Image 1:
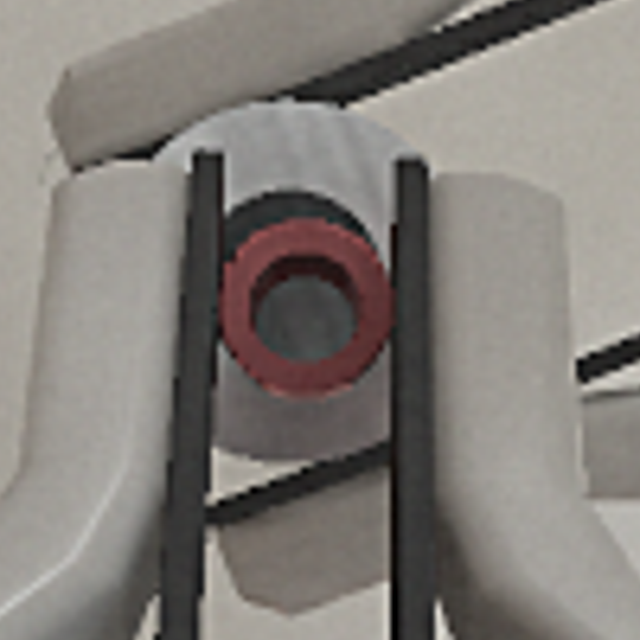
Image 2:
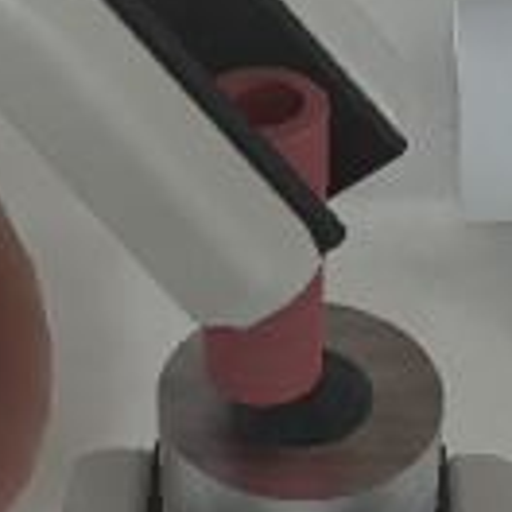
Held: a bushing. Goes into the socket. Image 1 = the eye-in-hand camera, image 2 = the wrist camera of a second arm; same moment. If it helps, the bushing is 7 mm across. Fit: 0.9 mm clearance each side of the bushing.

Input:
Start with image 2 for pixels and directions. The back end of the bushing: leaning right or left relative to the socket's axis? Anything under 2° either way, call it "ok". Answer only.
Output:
ok
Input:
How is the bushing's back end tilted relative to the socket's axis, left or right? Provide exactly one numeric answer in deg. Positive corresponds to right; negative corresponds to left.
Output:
0
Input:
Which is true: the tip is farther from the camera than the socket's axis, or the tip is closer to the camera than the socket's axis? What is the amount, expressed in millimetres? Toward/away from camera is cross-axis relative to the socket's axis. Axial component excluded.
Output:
farther, 0.2 mm
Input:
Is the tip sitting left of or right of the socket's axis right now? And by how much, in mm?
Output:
left, 2.3 mm
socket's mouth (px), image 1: (289, 281)
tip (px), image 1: (305, 325)
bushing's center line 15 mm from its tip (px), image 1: (305, 311)
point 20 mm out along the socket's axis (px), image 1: (286, 255)
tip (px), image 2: (262, 363)
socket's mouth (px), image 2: (300, 395)
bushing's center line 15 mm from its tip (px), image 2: (262, 161)
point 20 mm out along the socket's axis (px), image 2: (304, 125)
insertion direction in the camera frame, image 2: [-0.03, 0.87, 0.50]
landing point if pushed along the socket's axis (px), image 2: (262, 392)
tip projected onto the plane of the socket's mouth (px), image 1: (305, 327)
